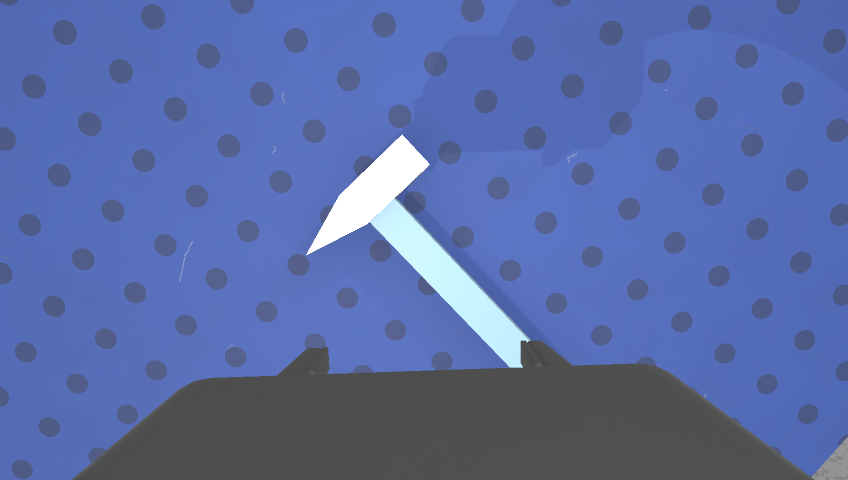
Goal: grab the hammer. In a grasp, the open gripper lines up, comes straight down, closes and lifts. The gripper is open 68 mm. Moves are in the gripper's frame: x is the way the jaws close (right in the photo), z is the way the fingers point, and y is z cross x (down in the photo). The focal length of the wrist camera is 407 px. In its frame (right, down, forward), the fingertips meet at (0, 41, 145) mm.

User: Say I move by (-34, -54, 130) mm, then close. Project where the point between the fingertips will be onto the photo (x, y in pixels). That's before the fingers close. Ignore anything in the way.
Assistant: (367, 196)

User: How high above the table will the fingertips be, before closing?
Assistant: 28 mm

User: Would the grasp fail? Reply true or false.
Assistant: true
